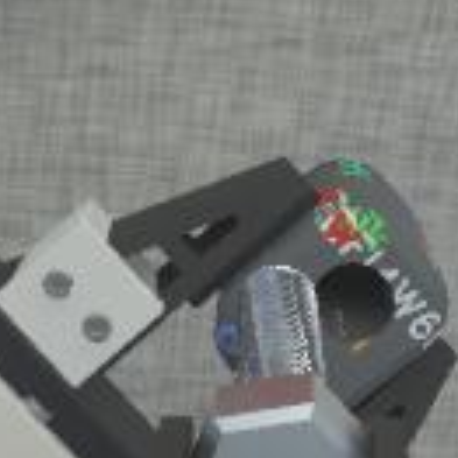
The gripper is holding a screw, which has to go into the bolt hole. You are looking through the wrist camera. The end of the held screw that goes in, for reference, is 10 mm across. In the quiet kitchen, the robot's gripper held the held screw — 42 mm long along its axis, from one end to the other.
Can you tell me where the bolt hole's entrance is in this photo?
[352, 303]

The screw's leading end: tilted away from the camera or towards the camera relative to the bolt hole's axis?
Towards

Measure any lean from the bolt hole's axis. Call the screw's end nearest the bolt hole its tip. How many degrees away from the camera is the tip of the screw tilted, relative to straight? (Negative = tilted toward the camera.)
-6°

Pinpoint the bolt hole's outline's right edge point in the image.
[394, 299]

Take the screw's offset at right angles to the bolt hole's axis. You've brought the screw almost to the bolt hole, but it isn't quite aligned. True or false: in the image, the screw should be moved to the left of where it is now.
False

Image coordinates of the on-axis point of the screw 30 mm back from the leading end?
[279, 422]

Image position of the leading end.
[278, 300]

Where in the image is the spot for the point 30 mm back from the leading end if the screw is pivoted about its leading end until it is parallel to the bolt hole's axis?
[277, 396]

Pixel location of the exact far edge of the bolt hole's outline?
[356, 342]

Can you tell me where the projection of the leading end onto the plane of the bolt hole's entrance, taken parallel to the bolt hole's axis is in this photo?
[278, 270]

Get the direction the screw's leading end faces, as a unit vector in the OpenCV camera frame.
[0.01, -0.29, 0.96]

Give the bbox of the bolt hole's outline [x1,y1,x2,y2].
[310, 262, 394, 342]

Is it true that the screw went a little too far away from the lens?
No
